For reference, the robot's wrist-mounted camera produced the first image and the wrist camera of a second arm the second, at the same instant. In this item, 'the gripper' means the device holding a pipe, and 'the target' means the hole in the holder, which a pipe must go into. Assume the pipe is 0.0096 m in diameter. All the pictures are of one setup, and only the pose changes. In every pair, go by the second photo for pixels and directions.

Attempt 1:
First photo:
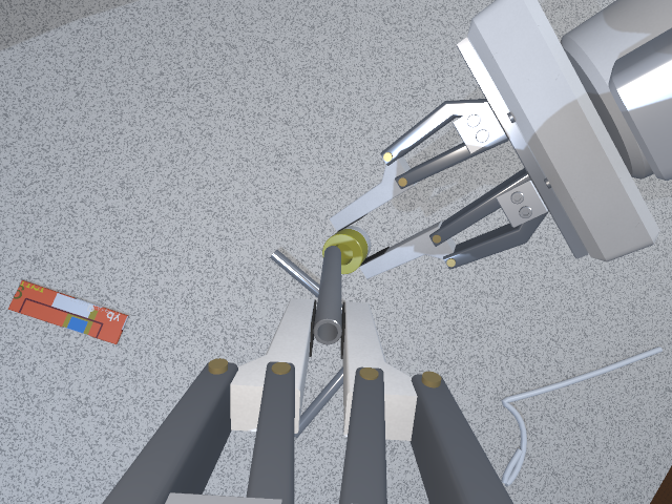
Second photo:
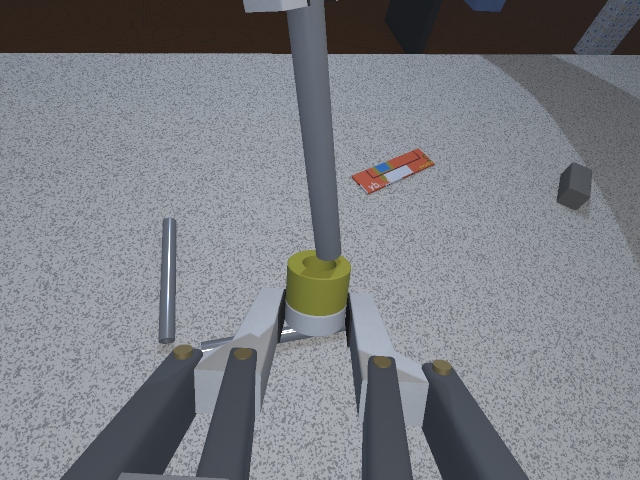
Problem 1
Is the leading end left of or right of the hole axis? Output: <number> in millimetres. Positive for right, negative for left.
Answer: 3.1

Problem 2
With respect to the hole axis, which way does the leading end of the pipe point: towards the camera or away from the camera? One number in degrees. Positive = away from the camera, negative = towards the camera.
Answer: 13

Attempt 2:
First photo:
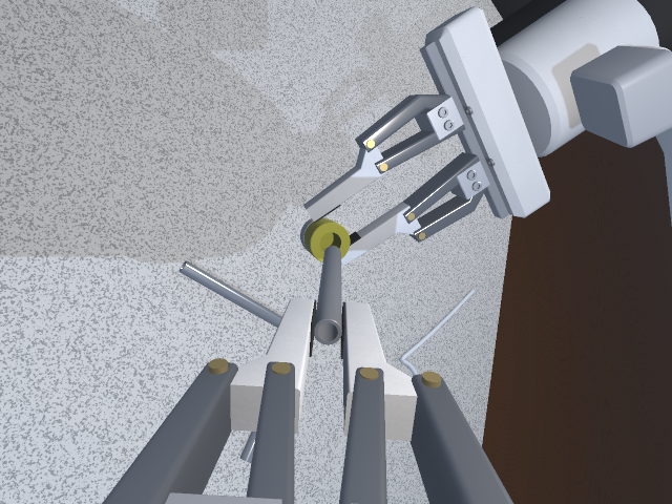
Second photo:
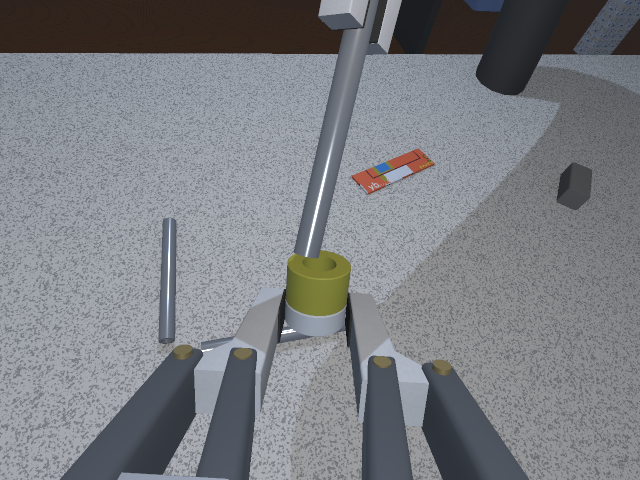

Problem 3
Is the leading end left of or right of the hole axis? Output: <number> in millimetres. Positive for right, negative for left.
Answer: -5.2

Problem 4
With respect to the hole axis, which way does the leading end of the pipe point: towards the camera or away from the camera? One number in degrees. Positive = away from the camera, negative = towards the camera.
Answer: -17
